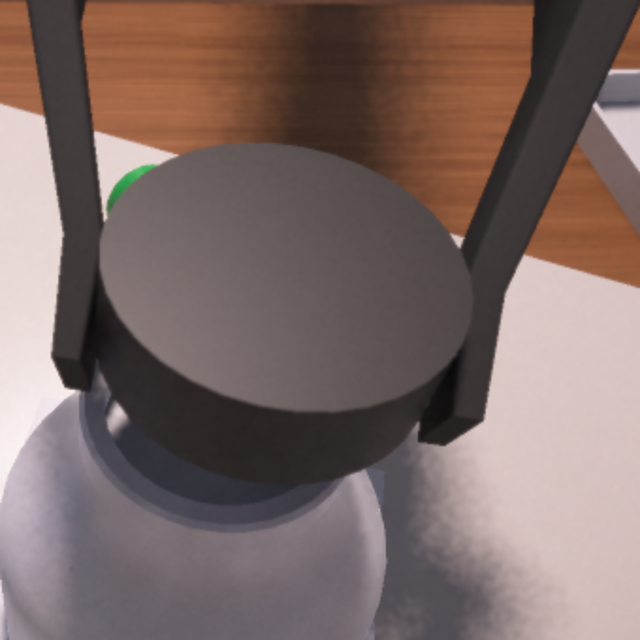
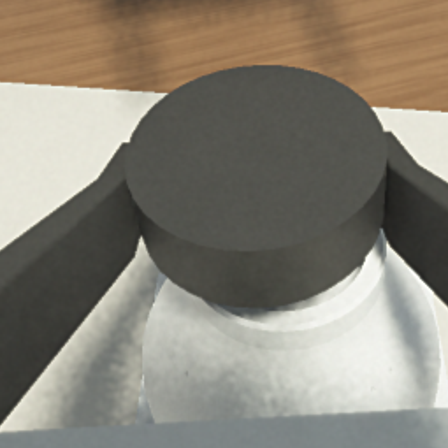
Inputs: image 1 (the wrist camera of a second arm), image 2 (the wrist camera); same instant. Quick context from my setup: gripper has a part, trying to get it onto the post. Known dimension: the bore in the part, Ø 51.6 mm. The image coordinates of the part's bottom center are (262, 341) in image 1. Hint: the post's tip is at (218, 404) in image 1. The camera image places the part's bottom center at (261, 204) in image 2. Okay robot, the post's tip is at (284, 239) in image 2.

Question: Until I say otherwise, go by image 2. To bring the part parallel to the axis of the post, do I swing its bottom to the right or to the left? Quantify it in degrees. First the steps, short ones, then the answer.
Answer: Bottom at (261, 204)
10 mm back along its center line: (258, 174)
If it were straight, that would be at (258, 174)
The difference has a component of 0.5 px to the left
At about 4.47 px/mm, that's 0.5 / 4.47 = 0.1 mm
Its upper end leans asin(0.1 / 10) = 1° that way, so its bottom points to the right
Answer: Left, 1°

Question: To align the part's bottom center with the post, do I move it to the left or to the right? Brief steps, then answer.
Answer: Bottom at (261, 204), post at (284, 239)
Gap along the axis ≈ 16.3 mm
Pushed straight on, it lands at (265, 248)
Its miss has a component of 19.7 px to the left
Scale that way ≈ 4.02 px/mm
Offset = 19.7 / 4.02 = 4.9 mm
Answer: Right

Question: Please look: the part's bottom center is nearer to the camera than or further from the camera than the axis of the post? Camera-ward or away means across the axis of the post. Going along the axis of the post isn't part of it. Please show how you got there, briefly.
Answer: Image 2: bottom at (261, 204), post at (284, 239)
Image 1: bottom at (262, 341), post at (218, 404)
Let g be the gap along the axis, d the offset away from image 2's camera, and s the offset to the right in image 2
s ≈ -4.9 mm
In image 2 it looks 8.3 mm out along the axis: 0.63 g + 0.78 d + 0.02 s = 8.3
In image 1 it looks 11.9 mm out along the axis: 0.6 g - 0.8 d - 0.06 s = 11.9
Solving: g = 16.2 mm, d = -2.3 mm
Answer: Nearer

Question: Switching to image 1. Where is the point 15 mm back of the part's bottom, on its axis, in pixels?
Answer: (279, 279)

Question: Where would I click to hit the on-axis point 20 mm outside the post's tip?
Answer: (235, 332)

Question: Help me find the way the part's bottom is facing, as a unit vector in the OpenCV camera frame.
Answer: [-0.06, 0.61, 0.79]

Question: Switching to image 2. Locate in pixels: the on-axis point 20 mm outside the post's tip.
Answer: (281, 184)

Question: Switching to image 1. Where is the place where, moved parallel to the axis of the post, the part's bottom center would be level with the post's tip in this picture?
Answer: (246, 398)

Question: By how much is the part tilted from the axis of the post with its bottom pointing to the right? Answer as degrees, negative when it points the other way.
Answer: -1

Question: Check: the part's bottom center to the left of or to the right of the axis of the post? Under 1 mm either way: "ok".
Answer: Right

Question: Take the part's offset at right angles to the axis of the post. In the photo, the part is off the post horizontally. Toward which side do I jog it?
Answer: The left side
